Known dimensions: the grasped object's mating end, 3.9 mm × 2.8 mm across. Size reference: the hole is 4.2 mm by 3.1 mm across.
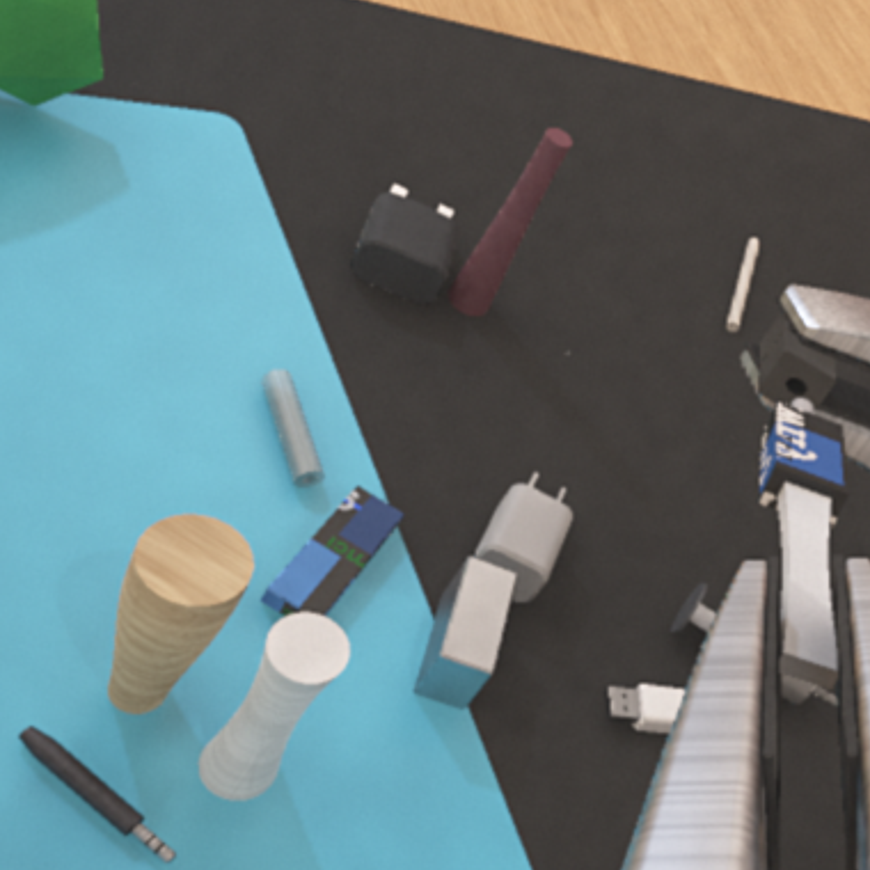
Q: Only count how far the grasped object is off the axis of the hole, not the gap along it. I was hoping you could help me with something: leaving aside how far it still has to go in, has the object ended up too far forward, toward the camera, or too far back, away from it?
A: forward

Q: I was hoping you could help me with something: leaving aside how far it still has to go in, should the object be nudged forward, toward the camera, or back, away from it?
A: back

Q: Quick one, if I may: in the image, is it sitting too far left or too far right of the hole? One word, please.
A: right

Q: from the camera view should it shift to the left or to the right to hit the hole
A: to the left

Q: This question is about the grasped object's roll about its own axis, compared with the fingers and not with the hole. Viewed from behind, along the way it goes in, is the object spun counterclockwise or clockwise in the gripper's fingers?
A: clockwise

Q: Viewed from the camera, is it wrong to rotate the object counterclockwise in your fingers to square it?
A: No

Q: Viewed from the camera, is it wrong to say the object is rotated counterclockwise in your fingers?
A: Yes
